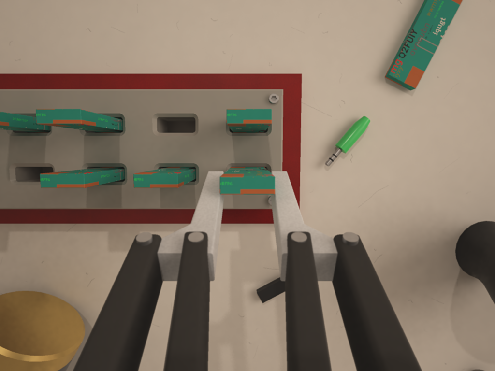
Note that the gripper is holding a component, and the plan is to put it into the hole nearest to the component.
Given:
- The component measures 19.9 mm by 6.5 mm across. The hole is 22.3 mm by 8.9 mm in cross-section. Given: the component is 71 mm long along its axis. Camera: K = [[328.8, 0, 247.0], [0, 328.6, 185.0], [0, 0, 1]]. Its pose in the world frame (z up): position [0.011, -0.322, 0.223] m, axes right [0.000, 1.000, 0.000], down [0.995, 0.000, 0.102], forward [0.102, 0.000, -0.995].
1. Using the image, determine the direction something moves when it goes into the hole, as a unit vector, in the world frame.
[0.00, 0.00, -1.00]
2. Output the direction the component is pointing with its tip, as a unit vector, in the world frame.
[0.00, 0.00, -1.00]
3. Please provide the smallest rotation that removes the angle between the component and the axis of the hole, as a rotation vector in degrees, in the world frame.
[0, 0, 0]
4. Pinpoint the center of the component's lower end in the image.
[247, 172]
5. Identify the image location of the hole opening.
[248, 174]
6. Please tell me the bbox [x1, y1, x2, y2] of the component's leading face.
[230, 167, 265, 178]
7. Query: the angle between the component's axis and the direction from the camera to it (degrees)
4
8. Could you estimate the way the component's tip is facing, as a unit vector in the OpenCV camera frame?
[0.00, -0.10, 0.99]
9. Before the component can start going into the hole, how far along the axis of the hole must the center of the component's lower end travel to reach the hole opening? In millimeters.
Unclear from nearly end-on: probably 0 to 9 mm. A look from the side would settle it.
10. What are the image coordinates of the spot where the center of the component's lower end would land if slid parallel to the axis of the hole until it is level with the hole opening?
[247, 172]
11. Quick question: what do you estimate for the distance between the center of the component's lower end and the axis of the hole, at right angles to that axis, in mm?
1.2
